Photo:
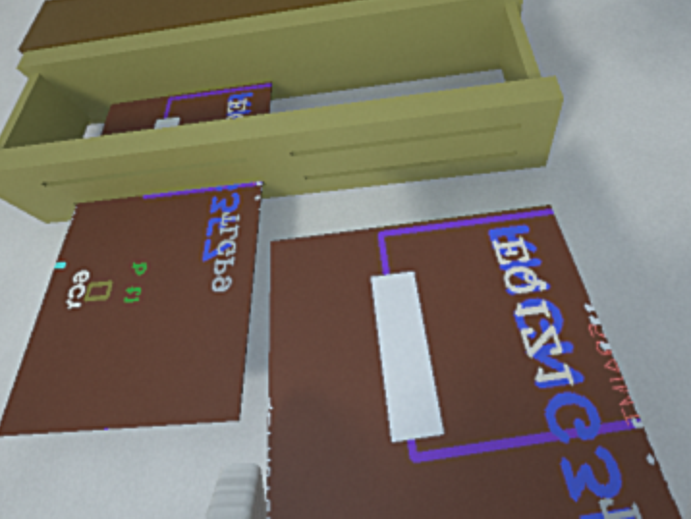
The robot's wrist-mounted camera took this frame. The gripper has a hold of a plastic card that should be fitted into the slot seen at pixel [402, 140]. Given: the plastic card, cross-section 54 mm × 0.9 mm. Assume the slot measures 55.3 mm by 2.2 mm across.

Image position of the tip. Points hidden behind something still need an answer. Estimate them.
(412, 223)
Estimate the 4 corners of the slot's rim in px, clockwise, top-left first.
(290, 152), (519, 123), (519, 128), (292, 156)
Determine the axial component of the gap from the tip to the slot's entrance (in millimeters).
24.1
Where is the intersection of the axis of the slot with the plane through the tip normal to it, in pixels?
(413, 241)
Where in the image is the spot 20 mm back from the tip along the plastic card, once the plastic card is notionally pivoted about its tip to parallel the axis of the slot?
(425, 341)
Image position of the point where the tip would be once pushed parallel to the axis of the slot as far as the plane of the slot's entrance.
(400, 116)
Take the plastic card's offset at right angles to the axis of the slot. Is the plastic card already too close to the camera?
Yes
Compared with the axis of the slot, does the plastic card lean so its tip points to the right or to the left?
Left
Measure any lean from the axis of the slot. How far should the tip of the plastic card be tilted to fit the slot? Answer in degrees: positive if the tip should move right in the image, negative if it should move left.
+5°
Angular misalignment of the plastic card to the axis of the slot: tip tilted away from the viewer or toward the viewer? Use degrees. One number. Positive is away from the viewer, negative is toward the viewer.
4
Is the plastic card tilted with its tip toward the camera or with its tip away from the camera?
It's tilted 4° with its tip away from the camera.
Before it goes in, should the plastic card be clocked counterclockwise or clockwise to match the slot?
counterclockwise
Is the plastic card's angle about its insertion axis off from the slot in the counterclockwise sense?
No.
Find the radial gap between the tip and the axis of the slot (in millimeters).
10.4
